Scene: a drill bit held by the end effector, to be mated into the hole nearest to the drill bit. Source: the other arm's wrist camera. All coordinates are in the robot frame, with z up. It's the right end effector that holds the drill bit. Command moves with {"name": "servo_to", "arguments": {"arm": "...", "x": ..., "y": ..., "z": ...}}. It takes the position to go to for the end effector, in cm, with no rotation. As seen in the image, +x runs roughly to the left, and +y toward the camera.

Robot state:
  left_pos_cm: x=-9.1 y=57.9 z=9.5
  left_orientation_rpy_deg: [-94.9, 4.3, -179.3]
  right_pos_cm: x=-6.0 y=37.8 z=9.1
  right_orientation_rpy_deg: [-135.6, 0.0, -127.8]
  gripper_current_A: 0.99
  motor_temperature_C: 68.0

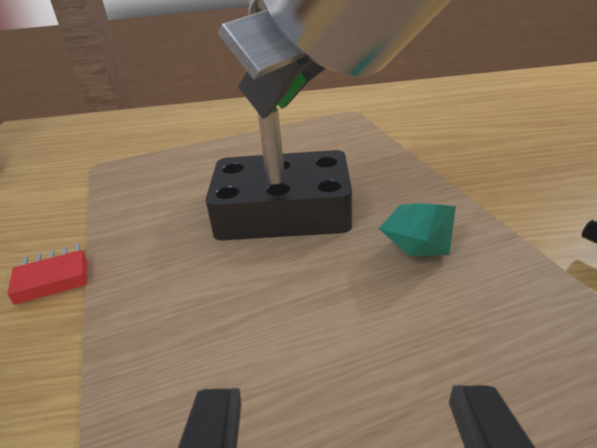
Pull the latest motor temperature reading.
68.0 C
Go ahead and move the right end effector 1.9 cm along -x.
{"name": "servo_to", "arguments": {"arm": "right", "x": -7.9, "y": 37.8, "z": 9.1}}
